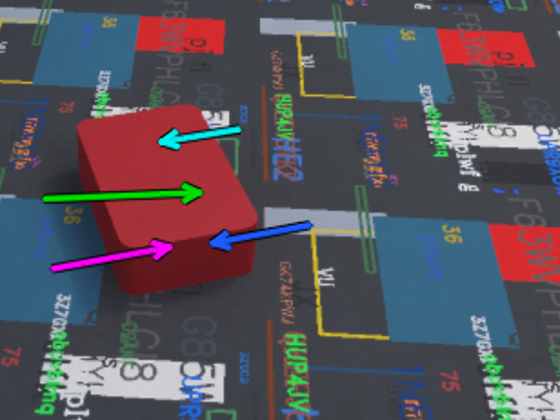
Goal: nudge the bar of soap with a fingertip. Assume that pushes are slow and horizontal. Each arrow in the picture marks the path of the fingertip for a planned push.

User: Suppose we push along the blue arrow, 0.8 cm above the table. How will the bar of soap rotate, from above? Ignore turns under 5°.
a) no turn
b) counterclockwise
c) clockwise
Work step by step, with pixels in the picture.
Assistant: The push goes from (308, 225) to (213, 243).
In the picture, it goes mostly left.
The center of mass is at (162, 193). Projected to the push's height, it's at (162, 201).
The push's line passes below the center of mass.
Pushing left, below the center of mass, turns it clockwise.
Answer: c
